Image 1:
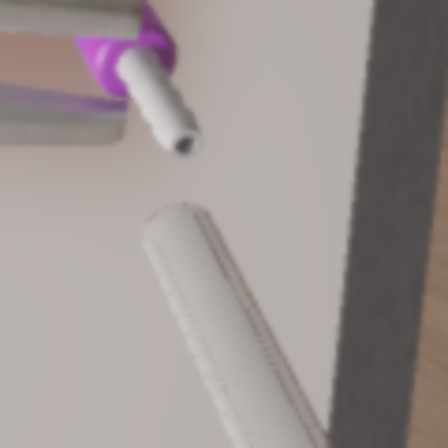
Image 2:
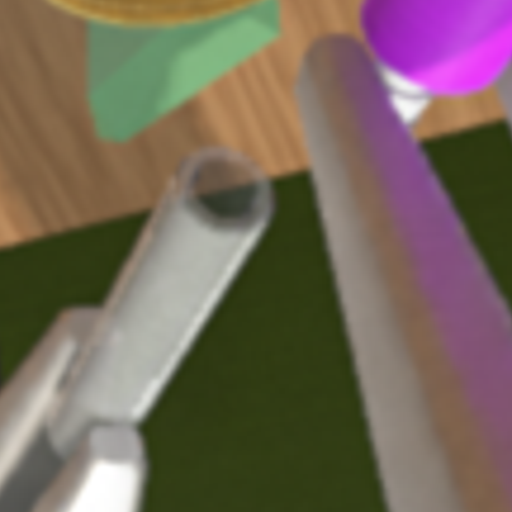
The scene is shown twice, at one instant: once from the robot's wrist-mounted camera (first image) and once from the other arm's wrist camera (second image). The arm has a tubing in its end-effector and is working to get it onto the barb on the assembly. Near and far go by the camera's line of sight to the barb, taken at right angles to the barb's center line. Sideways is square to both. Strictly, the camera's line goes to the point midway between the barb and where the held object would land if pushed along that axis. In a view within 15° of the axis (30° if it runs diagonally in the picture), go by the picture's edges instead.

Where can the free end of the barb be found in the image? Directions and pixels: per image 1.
(186, 145)
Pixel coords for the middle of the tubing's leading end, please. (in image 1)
(177, 229)
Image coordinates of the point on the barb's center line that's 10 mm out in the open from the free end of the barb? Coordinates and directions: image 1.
(217, 195)
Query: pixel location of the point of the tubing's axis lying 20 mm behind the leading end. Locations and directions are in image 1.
(235, 349)
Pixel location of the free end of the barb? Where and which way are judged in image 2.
(349, 164)
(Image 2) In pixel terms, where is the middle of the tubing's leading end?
(225, 188)
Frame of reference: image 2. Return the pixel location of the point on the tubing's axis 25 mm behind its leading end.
(146, 323)
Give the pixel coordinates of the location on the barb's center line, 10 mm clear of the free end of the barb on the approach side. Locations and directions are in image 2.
(312, 223)
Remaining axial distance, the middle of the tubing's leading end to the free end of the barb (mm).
3 mm
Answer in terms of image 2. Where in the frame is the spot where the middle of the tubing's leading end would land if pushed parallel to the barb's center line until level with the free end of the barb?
(233, 171)
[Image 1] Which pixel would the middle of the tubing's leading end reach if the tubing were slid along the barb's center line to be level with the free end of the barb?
(169, 216)
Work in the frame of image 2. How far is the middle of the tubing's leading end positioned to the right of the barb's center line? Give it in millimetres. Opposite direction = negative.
-7
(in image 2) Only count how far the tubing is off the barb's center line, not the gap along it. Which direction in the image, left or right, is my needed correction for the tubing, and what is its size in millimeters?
Right, 7 mm
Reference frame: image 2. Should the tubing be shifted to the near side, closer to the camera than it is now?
No
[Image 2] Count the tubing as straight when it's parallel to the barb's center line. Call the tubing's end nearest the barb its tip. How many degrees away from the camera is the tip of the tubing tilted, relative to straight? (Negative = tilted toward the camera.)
2°
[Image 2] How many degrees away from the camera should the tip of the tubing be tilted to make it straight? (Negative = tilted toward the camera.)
-2°
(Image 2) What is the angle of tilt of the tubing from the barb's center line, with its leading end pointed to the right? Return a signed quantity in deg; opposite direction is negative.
1
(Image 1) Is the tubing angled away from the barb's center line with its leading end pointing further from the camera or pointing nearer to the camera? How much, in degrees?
1° nearer
